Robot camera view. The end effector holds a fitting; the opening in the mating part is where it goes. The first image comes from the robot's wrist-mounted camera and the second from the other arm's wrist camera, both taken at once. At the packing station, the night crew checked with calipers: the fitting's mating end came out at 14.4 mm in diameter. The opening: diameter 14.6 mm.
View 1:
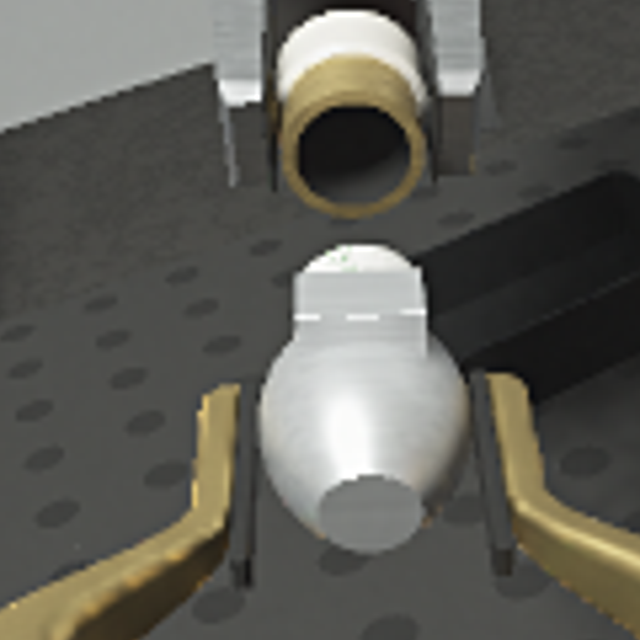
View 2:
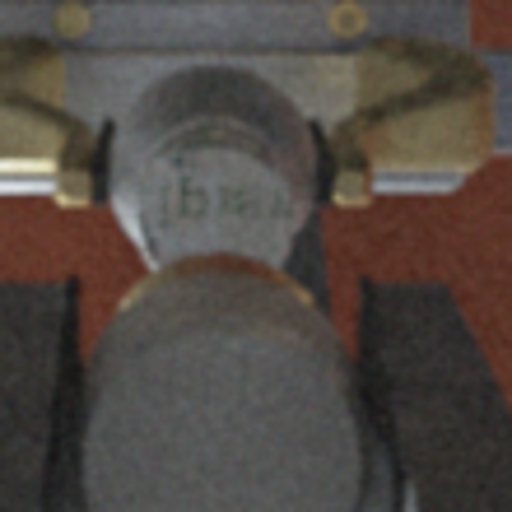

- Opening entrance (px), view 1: (353, 155)
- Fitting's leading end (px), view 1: (359, 296)
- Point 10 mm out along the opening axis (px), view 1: (354, 195)
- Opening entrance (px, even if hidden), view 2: (217, 360)
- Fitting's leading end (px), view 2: (215, 222)
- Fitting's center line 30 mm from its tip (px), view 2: (212, 155)
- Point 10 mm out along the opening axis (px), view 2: (216, 324)
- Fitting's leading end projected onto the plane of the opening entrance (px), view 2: (217, 290)
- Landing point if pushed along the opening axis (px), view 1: (354, 196)

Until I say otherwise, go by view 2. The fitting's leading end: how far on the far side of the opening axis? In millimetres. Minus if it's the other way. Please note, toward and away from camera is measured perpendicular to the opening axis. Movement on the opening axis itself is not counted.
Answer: -5.8

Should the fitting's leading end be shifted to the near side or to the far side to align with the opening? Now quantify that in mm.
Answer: Far side, 5.8 mm

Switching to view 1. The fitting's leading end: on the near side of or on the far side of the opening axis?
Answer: Far side

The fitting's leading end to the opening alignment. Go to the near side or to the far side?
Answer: Near side
